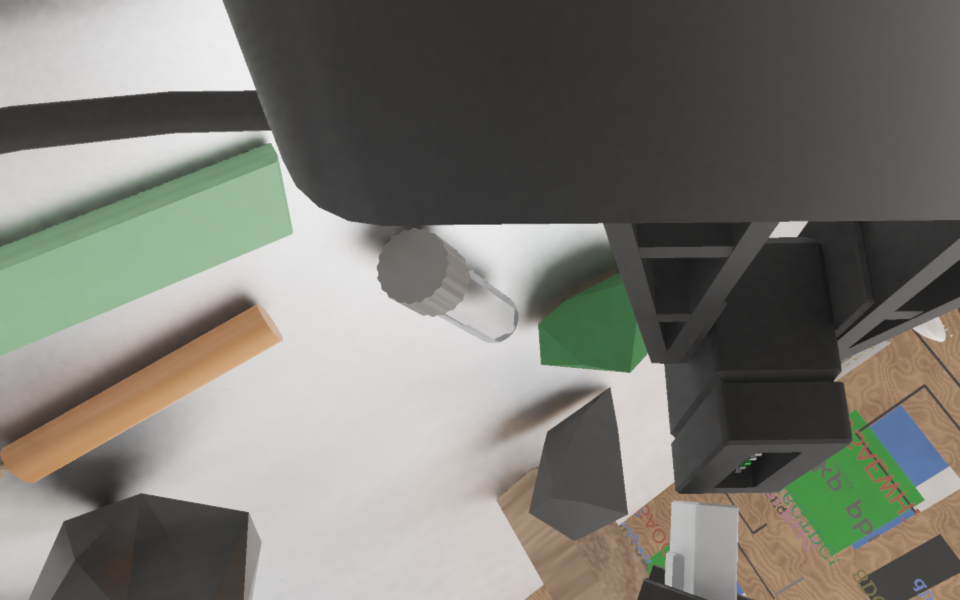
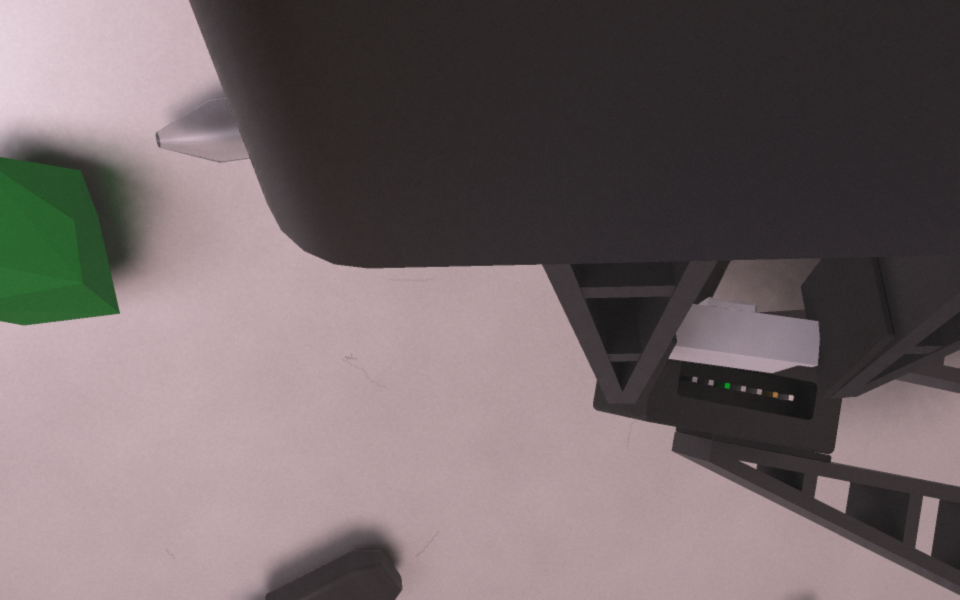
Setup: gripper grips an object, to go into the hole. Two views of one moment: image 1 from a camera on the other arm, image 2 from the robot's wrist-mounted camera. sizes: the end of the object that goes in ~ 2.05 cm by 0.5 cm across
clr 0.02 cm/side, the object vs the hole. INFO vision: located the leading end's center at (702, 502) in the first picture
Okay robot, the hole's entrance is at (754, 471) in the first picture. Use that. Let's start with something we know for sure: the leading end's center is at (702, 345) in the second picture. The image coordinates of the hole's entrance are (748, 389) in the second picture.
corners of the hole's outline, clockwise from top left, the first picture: (713, 488), (754, 452), (803, 452), (754, 487)
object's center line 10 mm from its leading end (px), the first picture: (699, 583)
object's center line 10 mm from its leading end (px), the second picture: (721, 335)
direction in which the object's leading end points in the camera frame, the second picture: [-0.02, 0.17, 0.99]
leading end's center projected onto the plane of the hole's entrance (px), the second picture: (696, 345)
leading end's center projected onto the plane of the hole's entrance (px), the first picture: (700, 486)

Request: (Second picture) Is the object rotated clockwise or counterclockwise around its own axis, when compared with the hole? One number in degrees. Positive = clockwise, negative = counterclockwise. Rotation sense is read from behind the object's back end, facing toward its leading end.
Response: -2

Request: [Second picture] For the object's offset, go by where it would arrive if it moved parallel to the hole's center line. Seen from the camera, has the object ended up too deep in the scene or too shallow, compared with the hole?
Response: Too shallow

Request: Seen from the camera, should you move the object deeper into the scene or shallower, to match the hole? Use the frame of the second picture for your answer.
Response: Deeper

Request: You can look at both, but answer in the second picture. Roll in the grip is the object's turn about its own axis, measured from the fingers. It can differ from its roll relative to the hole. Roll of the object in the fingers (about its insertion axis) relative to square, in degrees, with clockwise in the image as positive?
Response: 9°

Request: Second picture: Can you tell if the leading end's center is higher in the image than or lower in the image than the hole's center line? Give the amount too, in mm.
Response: higher, 5.8 mm

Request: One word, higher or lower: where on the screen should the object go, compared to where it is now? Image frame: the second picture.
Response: lower

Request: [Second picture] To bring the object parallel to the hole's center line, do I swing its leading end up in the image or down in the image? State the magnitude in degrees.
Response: up, 7 degrees

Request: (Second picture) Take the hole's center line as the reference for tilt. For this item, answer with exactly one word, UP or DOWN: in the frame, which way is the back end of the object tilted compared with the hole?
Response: UP

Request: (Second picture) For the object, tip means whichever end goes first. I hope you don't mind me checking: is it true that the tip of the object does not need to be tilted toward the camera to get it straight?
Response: No

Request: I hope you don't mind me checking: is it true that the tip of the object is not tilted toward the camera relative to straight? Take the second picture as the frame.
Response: Yes
